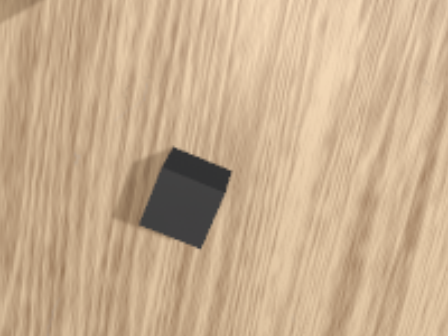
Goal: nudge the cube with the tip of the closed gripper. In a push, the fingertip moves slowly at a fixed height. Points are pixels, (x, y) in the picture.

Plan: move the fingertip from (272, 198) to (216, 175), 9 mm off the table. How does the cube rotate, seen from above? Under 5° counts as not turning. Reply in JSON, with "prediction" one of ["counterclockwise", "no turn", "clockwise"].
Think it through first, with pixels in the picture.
In the picture, it goes mostly left.
The center of mass is at (186, 197). Projected to the push's height, it's at (188, 192).
The push's line passes above the center of mass.
Pushing left, above the center of mass, turns it counterclockwise.
Answer: {"prediction": "counterclockwise"}
